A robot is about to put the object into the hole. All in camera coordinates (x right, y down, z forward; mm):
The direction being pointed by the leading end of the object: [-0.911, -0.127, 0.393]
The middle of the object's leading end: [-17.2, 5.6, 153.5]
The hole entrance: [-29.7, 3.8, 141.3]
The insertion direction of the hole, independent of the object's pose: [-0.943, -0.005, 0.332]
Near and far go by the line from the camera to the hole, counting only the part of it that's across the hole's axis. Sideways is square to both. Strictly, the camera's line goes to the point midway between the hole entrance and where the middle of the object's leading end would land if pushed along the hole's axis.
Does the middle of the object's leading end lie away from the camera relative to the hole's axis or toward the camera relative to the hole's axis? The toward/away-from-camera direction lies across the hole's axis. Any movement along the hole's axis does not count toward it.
Away
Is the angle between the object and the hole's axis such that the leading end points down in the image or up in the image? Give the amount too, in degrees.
Up, 7°
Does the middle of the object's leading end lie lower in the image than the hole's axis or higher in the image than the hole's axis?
Lower
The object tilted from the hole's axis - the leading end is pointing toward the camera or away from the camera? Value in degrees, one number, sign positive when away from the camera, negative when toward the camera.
4
